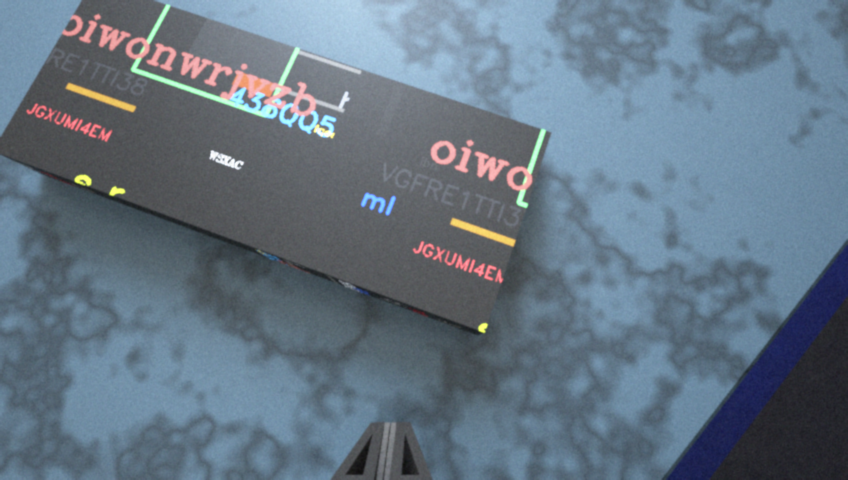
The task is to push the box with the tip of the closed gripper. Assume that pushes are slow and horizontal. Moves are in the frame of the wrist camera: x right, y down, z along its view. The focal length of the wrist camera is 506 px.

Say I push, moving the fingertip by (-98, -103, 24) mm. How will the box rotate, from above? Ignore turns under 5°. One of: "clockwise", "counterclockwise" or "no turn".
clockwise
